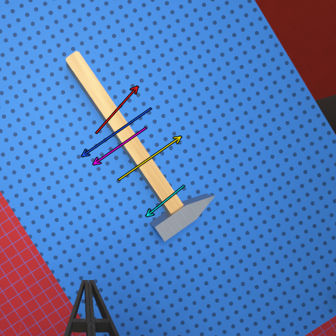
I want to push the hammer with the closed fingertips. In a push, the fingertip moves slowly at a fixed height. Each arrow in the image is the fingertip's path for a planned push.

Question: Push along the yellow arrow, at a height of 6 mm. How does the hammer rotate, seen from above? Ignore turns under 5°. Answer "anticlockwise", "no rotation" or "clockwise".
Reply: clockwise

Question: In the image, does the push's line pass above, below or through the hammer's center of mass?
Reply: Above it

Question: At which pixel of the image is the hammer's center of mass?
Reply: [169, 204]

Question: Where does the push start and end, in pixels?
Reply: From [118, 179] to [180, 137]
